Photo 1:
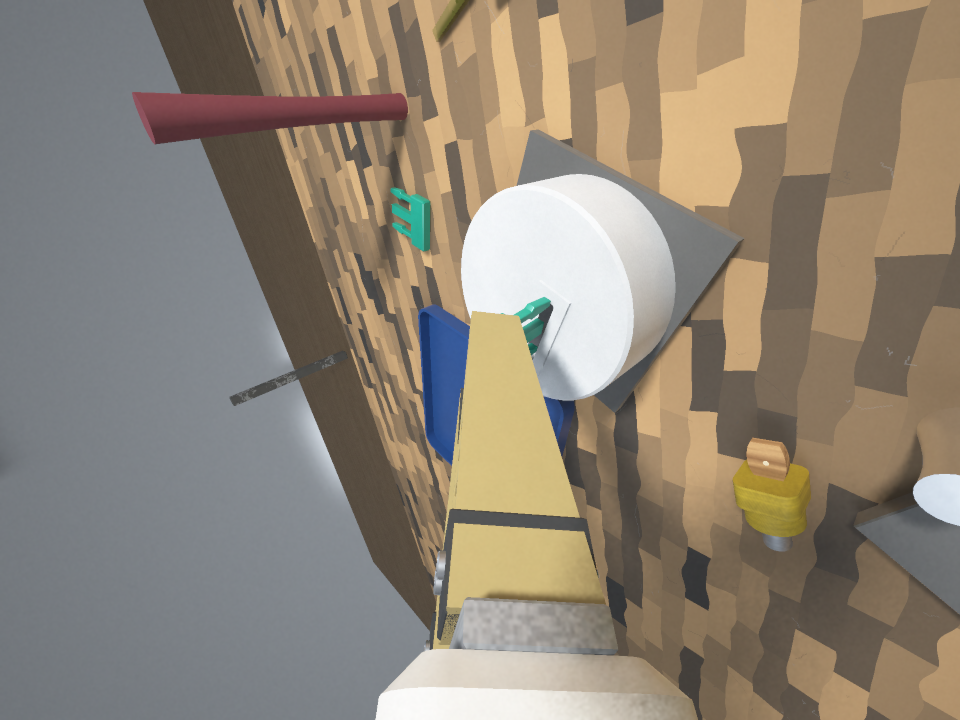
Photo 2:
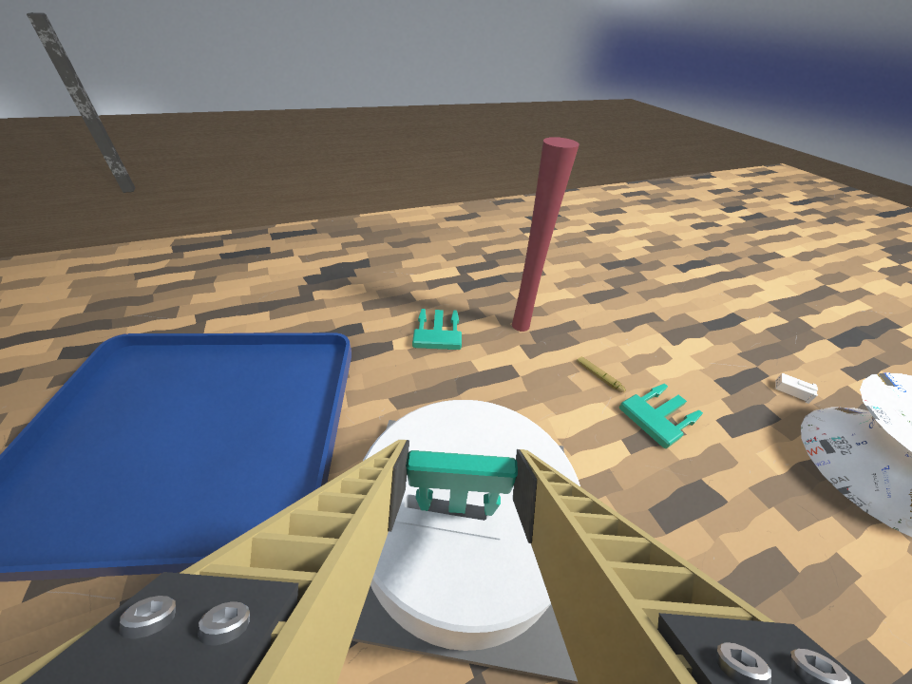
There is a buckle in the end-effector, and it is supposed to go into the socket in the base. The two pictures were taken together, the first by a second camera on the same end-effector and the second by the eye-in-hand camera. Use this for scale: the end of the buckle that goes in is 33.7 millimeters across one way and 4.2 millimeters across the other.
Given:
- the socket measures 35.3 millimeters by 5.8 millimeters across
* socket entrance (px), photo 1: (538, 332)
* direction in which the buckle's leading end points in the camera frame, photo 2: [-0.04, 0.68, 0.73]
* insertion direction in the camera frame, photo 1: [0.74, -0.39, 0.55]
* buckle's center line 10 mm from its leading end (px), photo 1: (526, 334)

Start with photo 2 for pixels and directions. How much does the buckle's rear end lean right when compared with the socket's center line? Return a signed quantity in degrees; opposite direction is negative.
-0.4

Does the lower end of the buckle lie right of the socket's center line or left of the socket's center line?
right

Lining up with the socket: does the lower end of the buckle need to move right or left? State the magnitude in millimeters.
left, 4.7 mm
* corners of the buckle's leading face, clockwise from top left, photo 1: (543, 296), (551, 300), (536, 351), (529, 347)
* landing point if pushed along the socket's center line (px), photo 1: (541, 324)
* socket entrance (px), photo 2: (445, 507)
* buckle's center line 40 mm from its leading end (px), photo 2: (461, 466)
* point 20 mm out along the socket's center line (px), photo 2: (447, 484)
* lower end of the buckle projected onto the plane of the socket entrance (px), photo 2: (456, 509)
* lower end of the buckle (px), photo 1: (539, 325)
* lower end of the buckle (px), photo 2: (456, 507)
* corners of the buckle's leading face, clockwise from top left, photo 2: (421, 500), (493, 505), (493, 515), (420, 510)

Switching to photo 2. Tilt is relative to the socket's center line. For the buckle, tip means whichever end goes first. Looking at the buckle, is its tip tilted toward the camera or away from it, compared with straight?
away

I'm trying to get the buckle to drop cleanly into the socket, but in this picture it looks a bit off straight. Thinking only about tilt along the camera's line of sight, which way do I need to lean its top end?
Away from the camera

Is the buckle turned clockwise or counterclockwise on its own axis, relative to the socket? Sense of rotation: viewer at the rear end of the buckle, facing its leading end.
counterclockwise

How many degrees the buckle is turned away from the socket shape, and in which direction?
4.9° counterclockwise

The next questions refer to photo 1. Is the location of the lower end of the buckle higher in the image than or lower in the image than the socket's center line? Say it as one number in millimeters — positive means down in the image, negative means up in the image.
-2.4
